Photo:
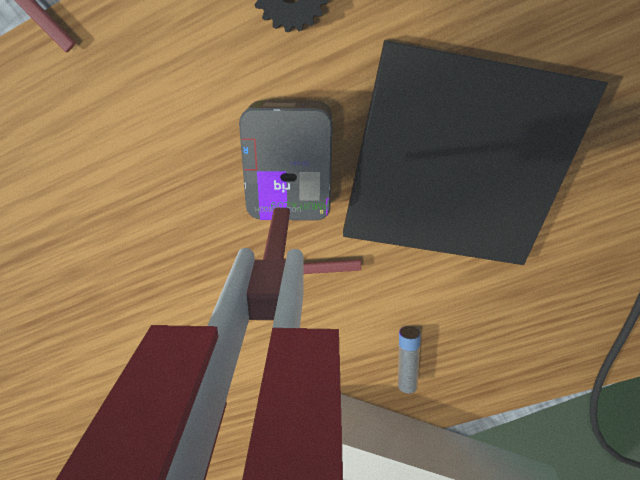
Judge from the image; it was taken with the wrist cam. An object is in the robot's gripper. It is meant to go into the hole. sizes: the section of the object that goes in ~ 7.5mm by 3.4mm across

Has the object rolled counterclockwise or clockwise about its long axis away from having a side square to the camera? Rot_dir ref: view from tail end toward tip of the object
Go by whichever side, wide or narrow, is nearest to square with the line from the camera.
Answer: Counterclockwise

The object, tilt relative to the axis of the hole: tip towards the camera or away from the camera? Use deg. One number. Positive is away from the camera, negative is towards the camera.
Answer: -3

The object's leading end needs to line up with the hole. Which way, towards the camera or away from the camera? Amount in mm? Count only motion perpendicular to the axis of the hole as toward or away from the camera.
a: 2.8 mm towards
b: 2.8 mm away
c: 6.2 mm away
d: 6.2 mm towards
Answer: a

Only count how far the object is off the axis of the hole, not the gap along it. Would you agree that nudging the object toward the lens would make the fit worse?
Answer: No

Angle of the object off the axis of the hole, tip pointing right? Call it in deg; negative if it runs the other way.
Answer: -2
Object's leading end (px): (281, 210)
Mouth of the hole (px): (288, 177)
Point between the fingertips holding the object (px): (272, 272)
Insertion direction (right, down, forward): [0.02, -0.46, 0.89]
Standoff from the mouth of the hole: 36.0 mm
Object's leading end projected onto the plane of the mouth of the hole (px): (288, 182)
